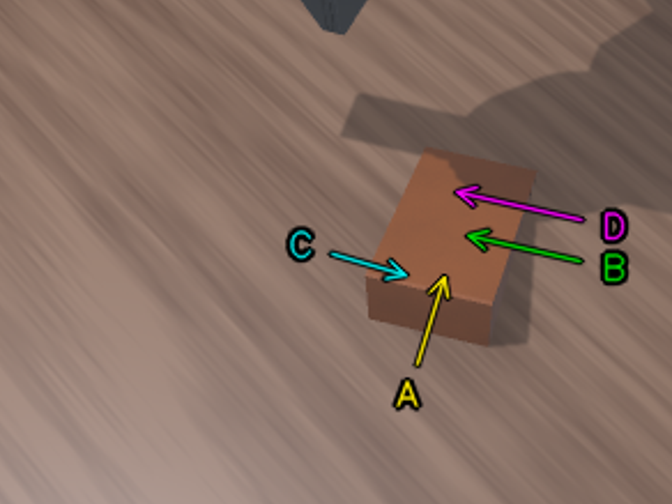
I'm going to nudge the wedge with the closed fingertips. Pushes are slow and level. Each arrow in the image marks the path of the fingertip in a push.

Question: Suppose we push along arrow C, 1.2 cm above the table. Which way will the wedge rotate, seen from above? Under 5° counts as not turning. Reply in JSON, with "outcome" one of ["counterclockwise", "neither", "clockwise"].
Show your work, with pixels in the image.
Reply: The push goes from [331, 253] to [405, 275].
In the image, it goes mostly right.
The center of mass is at [448, 253].
The push's line passes below the center of mass.
Pushing right, below the center of mass, turns it counterclockwise.
Answer: {"outcome": "counterclockwise"}
